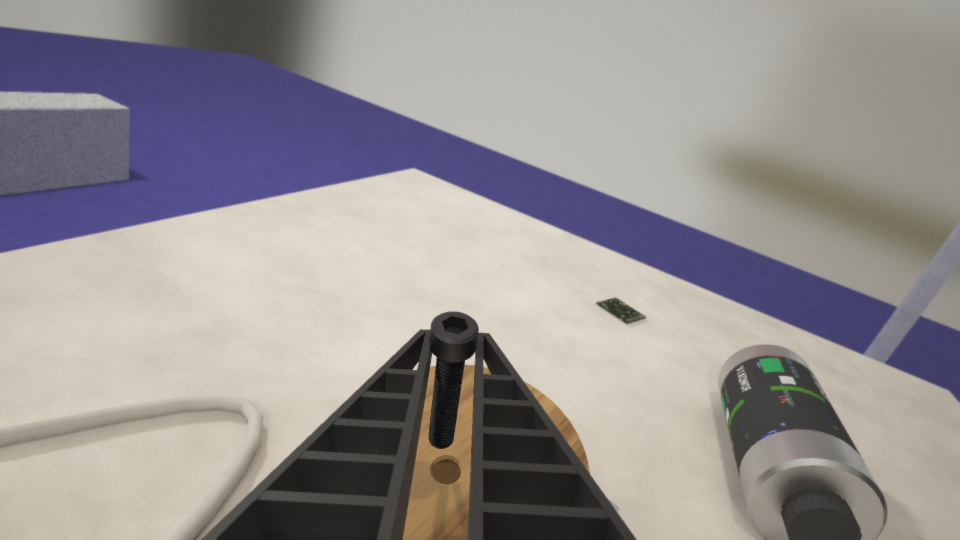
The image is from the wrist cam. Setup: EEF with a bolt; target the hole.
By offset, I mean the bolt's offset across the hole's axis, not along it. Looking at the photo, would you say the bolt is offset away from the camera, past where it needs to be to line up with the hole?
No

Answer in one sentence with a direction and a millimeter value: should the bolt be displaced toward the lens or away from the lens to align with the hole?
It should be displaced 0.9 mm away from the lens.

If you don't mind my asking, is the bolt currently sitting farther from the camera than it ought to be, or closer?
closer

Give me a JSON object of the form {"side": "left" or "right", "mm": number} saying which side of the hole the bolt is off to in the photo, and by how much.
{"side": "left", "mm": 3.2}

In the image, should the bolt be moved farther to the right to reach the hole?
Yes
